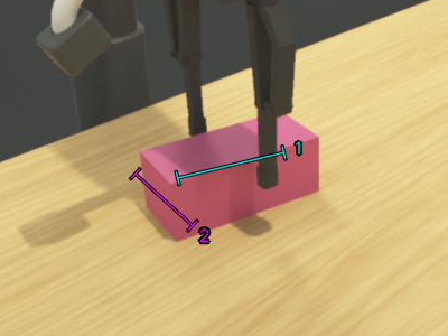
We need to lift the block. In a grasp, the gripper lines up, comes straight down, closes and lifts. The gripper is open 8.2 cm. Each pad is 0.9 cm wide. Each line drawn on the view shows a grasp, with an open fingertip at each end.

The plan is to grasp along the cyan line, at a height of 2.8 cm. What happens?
A finger hits the block on the way in.
